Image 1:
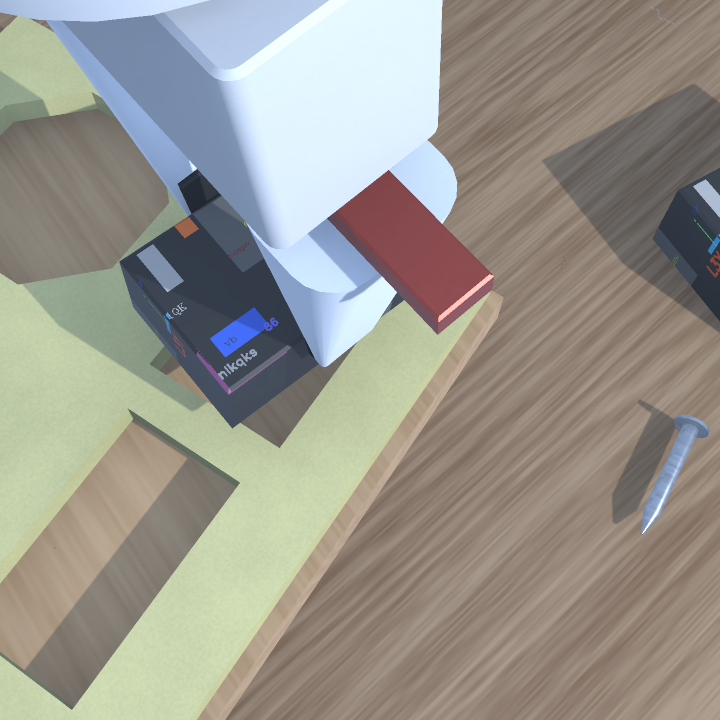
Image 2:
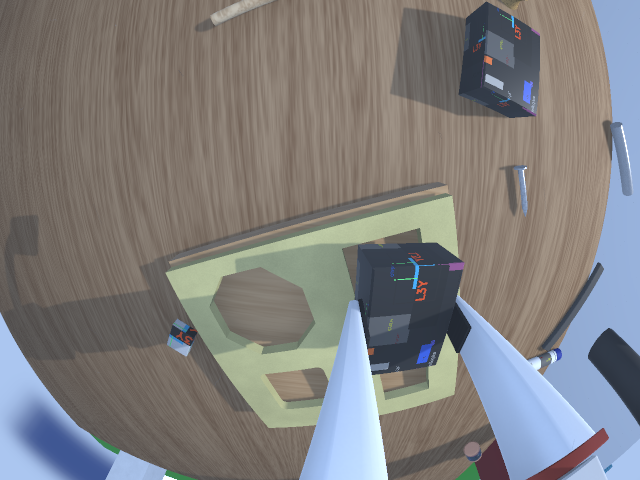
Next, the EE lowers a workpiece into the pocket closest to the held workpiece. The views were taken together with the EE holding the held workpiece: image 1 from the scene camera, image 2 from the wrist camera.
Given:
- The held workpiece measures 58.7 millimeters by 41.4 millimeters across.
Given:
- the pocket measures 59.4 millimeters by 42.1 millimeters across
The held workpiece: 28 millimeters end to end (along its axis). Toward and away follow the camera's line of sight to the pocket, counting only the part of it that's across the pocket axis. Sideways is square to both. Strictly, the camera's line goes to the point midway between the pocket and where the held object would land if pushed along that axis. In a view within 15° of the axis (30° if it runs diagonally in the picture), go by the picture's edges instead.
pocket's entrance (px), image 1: (279, 319)
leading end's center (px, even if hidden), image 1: (273, 303)
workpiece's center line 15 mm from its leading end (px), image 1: (274, 278)
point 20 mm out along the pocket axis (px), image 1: (274, 284)
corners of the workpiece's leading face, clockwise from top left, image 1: (138, 309), (310, 192), (404, 296), (233, 425)
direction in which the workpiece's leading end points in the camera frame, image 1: [-0.09, 0.36, 0.93]
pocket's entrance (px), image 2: (391, 286)
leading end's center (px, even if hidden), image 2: (392, 295)
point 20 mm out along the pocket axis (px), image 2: (399, 306)
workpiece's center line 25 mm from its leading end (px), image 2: (409, 323)
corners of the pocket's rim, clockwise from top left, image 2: (341, 248), (420, 227), (430, 316), (364, 334)
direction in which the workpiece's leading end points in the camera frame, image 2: [-0.06, -0.31, 0.95]
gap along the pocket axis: 8.6 mm
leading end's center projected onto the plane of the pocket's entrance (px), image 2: (389, 287)
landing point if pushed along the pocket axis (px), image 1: (276, 317)
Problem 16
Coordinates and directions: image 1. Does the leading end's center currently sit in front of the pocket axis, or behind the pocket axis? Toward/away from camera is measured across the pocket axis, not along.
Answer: behind
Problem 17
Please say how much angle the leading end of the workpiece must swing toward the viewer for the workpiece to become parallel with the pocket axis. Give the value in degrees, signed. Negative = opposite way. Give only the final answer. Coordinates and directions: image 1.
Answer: 4
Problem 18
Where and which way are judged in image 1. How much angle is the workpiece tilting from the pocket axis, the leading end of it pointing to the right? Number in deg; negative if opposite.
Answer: -4
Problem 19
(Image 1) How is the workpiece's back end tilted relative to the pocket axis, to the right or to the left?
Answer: right
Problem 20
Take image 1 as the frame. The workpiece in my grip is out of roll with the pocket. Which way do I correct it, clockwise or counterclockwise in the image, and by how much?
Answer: Counterclockwise, by 16°.
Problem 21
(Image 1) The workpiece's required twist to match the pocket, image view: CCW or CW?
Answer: CCW
